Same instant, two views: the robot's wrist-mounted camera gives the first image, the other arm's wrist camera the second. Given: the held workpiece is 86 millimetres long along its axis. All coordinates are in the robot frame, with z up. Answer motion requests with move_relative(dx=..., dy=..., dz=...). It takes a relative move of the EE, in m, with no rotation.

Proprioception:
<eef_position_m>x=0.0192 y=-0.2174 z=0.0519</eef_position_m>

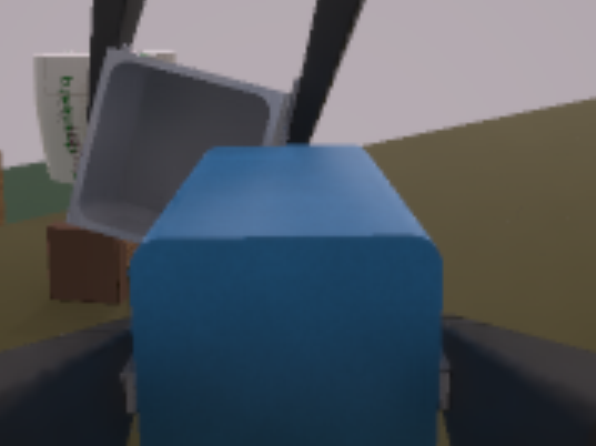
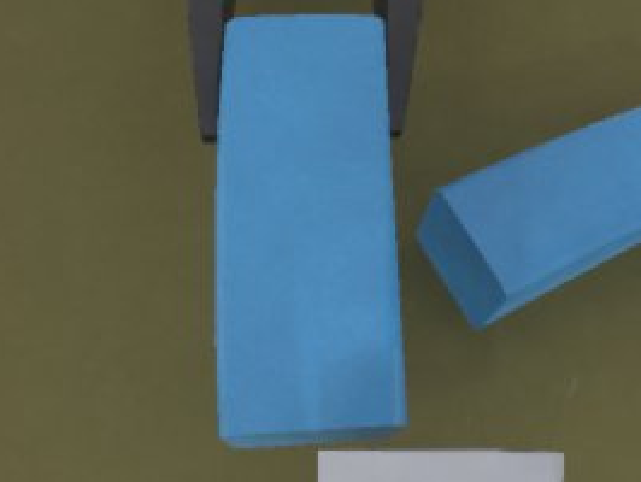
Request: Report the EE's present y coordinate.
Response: -0.2174
